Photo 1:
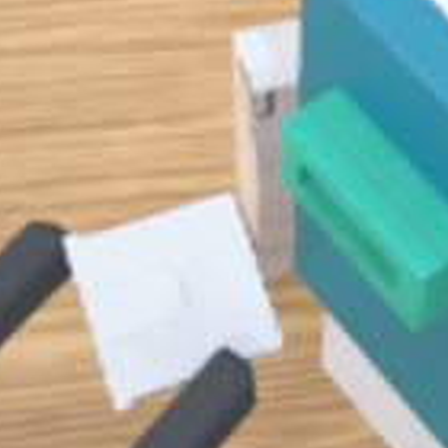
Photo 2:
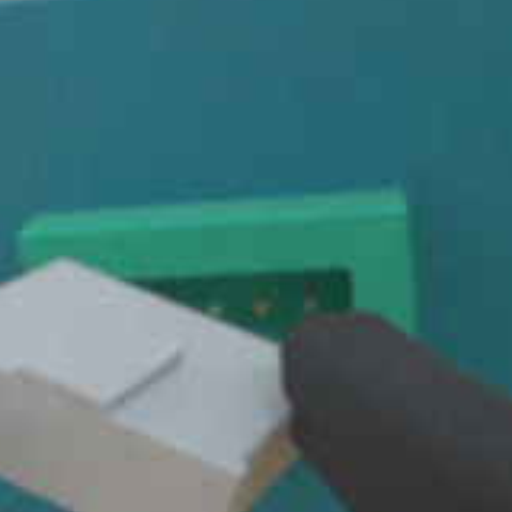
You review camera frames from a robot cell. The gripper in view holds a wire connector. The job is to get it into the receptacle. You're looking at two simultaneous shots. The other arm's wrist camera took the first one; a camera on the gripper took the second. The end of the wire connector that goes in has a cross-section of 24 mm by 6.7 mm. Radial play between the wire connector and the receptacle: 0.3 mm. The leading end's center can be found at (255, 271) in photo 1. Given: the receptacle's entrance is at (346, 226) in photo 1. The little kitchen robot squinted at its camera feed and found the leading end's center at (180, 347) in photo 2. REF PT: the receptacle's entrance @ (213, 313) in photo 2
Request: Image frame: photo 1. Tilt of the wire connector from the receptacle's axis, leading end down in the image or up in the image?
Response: down
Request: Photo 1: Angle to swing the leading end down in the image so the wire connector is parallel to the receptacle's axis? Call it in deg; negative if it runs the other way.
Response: -15
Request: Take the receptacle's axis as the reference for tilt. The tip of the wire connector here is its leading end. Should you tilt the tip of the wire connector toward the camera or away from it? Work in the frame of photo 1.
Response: away
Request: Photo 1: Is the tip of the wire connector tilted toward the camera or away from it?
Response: toward
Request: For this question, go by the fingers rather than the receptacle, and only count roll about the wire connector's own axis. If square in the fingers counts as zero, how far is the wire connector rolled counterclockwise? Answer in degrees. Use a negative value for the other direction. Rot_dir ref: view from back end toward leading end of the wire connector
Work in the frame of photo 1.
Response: -22
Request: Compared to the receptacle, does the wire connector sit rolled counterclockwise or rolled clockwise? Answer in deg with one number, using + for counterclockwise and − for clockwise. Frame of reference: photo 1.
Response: -22
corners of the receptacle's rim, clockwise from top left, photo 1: (299, 159), (399, 272), (395, 295), (298, 185)
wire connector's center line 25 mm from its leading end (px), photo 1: (90, 325)
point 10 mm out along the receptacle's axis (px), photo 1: (294, 261)
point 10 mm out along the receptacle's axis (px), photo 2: (206, 340)
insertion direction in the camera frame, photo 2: [0.24, -0.17, 0.96]
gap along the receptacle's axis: 15.8 mm
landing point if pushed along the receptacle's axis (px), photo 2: (195, 305)
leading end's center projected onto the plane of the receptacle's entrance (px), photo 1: (340, 216)
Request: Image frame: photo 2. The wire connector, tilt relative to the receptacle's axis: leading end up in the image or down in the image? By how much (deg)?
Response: up, 2°
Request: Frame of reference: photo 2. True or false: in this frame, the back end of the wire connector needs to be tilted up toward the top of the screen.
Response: True
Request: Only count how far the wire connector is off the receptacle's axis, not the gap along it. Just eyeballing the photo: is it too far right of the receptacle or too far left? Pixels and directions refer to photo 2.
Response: It's too far left.
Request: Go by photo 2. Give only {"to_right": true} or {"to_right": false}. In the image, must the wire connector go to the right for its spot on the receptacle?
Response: {"to_right": true}
